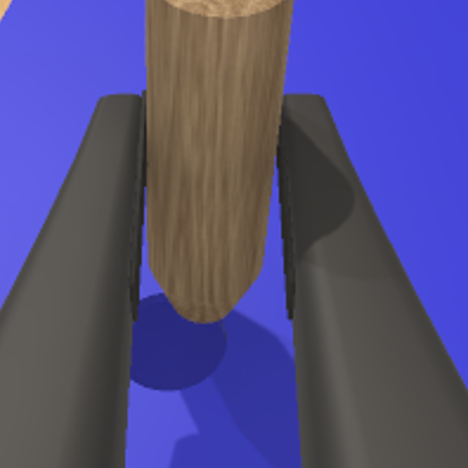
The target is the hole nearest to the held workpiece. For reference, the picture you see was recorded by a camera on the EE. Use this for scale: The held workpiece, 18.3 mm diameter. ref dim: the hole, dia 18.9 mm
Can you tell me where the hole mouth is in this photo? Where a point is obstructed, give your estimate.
(169, 339)
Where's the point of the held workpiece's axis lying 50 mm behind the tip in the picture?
(215, 68)
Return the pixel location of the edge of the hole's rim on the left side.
(111, 342)
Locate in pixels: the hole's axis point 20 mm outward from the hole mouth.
(165, 263)
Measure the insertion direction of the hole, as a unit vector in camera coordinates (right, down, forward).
[-0.01, 0.74, 0.68]
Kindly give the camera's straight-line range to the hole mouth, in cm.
17.3 cm
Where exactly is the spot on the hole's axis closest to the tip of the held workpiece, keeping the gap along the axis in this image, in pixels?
(168, 322)
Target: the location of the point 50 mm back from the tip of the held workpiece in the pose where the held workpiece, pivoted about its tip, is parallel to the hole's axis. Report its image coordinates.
(200, 67)
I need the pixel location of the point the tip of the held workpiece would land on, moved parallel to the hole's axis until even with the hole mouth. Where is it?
(203, 312)
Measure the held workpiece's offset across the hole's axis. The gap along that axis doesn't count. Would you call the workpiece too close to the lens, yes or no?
No
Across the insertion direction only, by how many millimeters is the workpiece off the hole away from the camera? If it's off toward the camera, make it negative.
+4.9 mm
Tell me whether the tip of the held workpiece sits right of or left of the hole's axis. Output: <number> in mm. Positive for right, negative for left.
5.8
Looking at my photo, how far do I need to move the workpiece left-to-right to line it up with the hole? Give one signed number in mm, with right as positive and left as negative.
-5.8 mm
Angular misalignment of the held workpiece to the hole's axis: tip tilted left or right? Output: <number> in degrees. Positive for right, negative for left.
-2
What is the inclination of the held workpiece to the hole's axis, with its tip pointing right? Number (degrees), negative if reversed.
-2
